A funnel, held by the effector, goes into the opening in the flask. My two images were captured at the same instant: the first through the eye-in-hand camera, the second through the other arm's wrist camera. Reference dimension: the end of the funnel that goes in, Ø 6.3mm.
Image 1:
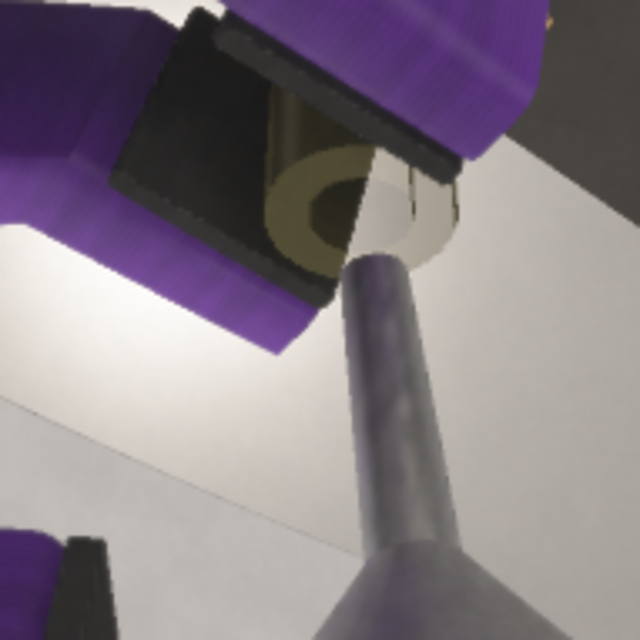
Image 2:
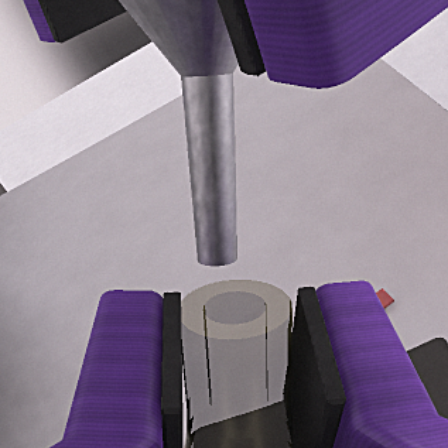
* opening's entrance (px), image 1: [361, 216]
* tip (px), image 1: [373, 274]
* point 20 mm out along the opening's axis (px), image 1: [364, 427]
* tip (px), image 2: [217, 259]
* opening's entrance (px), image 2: [234, 307]
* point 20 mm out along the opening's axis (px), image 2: [227, 165]
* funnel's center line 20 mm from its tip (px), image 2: [208, 101]
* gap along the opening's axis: 8 mm
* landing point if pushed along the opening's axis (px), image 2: [220, 309]
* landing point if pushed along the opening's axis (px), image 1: [372, 200]

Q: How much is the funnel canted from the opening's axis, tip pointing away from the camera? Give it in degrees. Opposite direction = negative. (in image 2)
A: -6.9

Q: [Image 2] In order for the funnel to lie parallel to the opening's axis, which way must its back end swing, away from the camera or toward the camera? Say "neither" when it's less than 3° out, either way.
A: toward

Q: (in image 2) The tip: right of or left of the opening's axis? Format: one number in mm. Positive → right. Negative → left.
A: -2

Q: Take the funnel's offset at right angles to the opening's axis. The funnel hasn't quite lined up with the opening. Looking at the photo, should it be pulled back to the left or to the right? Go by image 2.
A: It should be pulled back to the right.

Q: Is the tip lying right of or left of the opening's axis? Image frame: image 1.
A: right
